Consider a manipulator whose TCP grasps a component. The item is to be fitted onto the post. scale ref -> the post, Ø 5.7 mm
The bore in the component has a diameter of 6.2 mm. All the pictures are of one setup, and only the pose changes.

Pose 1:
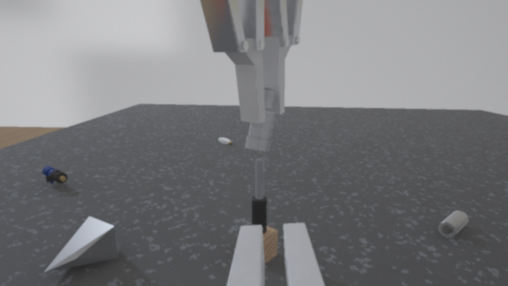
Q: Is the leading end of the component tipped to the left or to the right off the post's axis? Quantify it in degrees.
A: 10 degrees left
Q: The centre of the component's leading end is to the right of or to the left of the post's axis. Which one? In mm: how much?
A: 2 mm left
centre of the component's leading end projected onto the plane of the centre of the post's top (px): x=256, y=159
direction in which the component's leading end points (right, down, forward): [-0.19, 0.98, 0.00]

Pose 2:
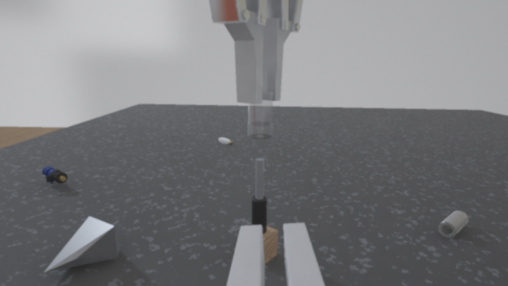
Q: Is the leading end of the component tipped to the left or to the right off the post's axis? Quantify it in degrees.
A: 0 degrees
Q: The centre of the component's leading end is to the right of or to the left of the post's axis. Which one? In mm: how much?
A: 0 mm
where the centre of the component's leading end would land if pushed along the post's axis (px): x=259, y=159
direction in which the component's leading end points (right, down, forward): [-0.02, 0.96, 0.29]

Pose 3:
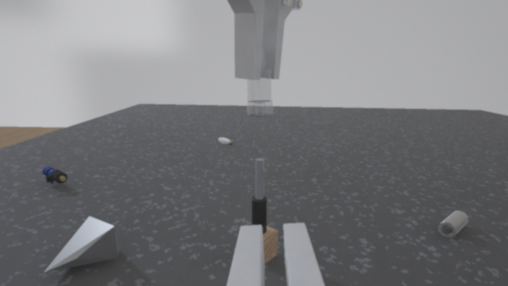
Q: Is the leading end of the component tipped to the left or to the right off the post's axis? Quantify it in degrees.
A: 3 degrees right
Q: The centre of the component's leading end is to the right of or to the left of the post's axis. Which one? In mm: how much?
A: 0 mm
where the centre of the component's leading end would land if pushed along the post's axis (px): x=259, y=159
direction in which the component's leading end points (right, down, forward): [0.03, 0.96, 0.26]

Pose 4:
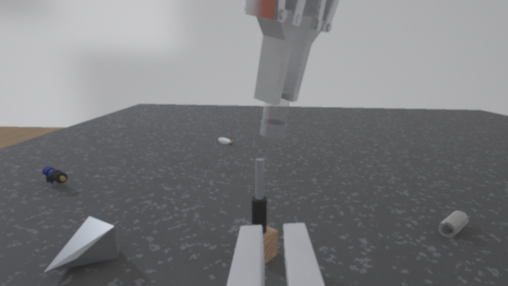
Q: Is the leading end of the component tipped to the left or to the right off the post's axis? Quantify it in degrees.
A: 6 degrees left
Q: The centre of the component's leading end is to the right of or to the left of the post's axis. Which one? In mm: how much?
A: 8 mm right
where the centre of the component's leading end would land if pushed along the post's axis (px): x=272, y=161
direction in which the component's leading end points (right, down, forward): [-0.12, 0.93, 0.35]

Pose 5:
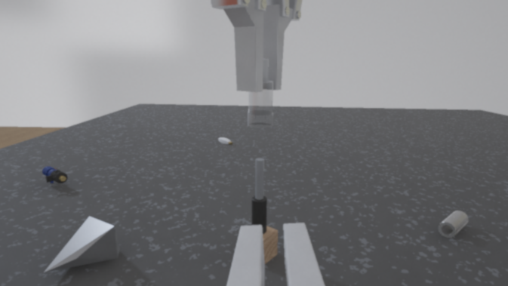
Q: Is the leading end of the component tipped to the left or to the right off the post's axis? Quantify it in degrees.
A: 1 degree left
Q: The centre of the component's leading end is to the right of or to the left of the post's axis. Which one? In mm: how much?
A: 0 mm
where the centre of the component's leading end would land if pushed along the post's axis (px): x=259, y=159
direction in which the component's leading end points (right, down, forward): [-0.03, 0.94, 0.35]

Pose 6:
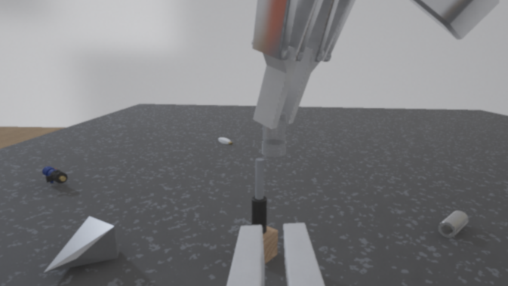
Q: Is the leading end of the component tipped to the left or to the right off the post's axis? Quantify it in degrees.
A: 0 degrees
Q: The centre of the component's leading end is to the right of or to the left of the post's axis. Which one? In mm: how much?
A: 9 mm right
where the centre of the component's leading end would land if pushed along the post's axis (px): x=273, y=157
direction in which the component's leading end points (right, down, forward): [-0.02, 0.96, 0.29]

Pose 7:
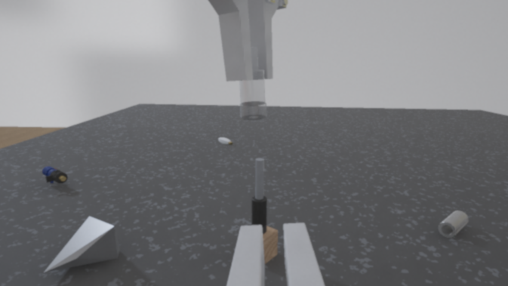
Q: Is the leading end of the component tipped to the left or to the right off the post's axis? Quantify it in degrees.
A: 3 degrees right
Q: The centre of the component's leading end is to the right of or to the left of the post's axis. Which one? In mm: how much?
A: 4 mm left
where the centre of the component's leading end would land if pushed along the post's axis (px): x=253, y=161
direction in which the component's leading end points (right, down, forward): [0.03, 0.94, 0.34]
